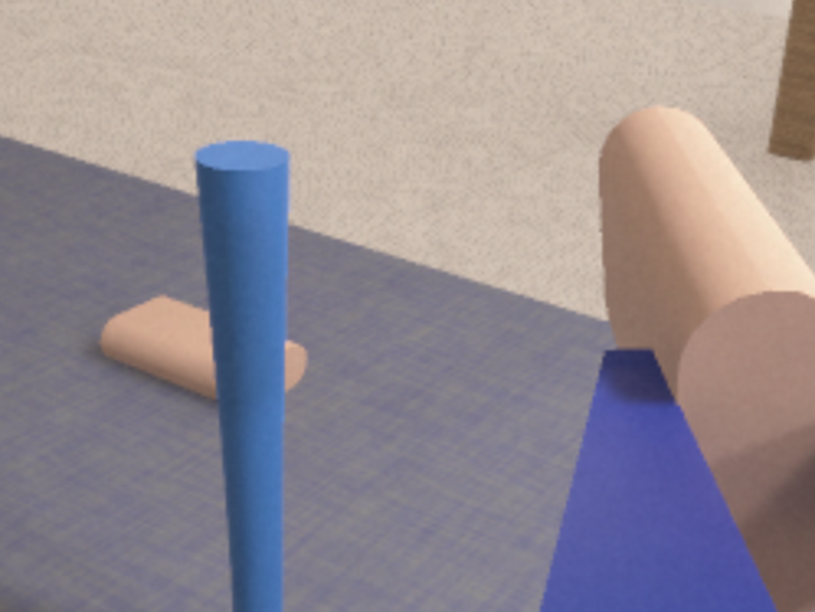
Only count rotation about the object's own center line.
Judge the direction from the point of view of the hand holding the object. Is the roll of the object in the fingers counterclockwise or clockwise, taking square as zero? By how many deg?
4.3° counterclockwise
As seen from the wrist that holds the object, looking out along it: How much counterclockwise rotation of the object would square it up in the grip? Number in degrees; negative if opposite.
-4.3
